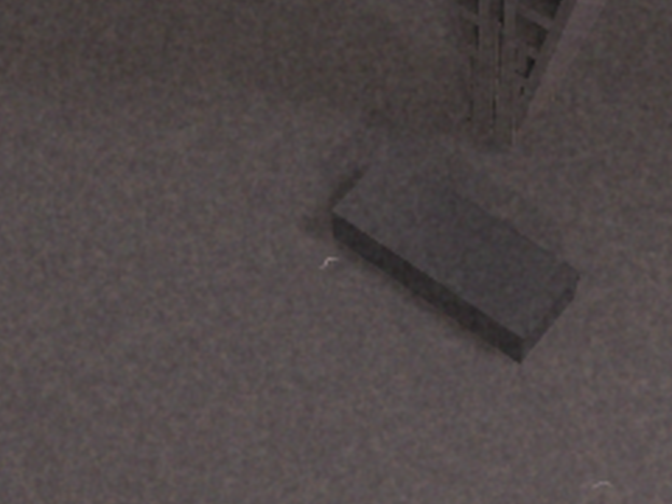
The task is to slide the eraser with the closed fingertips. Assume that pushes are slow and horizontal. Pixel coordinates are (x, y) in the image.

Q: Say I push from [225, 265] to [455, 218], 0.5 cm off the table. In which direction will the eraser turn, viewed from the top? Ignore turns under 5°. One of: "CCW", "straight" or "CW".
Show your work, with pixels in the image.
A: In the image, it goes mostly right.
The center of mass is at [453, 254].
The push's line passes above the center of mass.
Pushing right, above the center of mass, turns it clockwise.
Answer: CW
